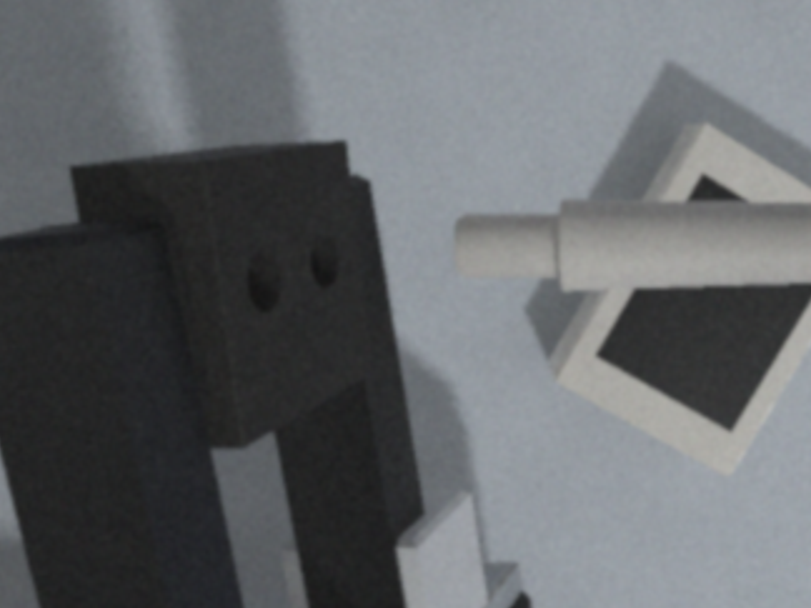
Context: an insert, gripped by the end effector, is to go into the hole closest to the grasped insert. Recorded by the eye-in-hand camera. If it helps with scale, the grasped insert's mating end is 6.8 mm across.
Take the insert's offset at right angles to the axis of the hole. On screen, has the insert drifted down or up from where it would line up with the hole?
Up

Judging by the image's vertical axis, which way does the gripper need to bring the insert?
Down

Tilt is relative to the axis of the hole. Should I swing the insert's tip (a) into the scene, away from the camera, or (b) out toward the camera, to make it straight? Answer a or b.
a

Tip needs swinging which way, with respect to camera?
Away from the camera.

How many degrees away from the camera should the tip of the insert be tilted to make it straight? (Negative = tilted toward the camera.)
12°
